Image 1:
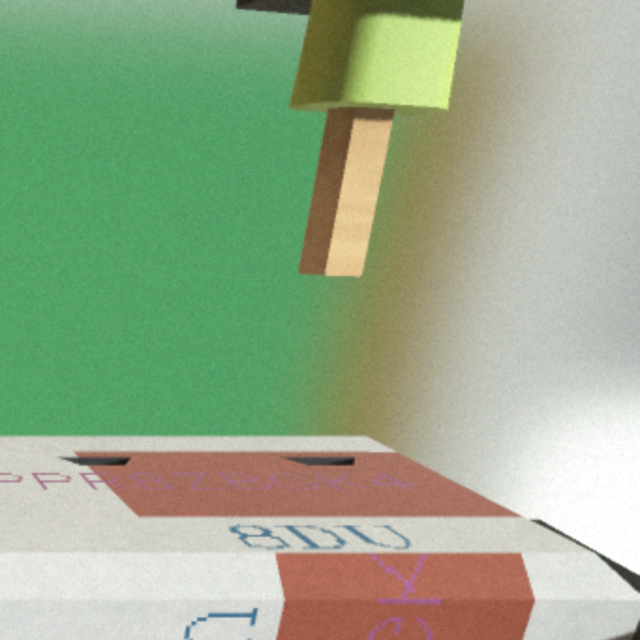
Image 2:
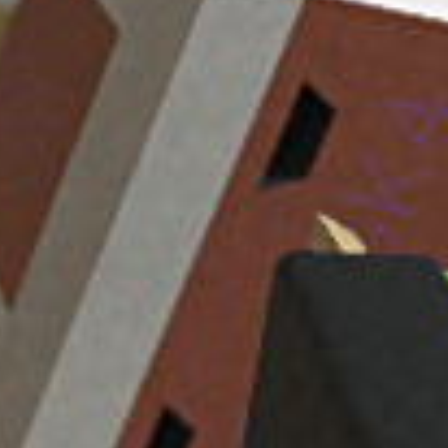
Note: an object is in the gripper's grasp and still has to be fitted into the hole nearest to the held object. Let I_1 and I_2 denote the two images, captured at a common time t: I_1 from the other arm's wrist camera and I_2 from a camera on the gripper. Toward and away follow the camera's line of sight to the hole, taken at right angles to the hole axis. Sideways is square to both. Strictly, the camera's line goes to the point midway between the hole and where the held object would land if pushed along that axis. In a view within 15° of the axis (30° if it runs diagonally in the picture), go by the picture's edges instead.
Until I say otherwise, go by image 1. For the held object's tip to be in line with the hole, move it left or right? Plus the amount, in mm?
1.9 mm right

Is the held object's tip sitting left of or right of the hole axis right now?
left

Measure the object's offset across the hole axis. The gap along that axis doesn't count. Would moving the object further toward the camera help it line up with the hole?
Yes

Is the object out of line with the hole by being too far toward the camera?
No

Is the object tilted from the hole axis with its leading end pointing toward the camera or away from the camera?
toward

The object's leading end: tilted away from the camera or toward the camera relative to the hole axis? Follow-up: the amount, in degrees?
6 deg toward

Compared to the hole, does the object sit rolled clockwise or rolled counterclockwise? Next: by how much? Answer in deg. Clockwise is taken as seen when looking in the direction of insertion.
12 deg counterclockwise

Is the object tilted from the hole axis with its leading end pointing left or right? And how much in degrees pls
1 deg right
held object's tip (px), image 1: (335, 275)
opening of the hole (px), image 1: (324, 461)
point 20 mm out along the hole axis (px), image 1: (385, 182)
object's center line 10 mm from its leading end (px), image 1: (362, 131)
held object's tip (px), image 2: (326, 268)
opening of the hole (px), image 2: (300, 141)
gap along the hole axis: 13.3 mm
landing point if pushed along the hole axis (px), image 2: (222, 127)
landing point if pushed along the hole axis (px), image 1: (299, 447)

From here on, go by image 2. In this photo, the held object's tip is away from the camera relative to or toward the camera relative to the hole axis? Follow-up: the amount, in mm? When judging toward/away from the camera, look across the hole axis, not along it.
2.9 mm toward
